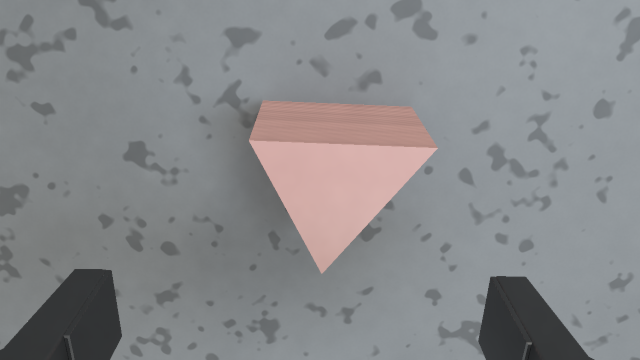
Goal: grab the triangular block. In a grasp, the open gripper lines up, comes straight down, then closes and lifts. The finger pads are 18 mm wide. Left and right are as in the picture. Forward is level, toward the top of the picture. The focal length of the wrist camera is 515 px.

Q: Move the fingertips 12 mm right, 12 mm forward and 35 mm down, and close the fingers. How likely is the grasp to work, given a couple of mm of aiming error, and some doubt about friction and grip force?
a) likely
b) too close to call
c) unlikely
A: b
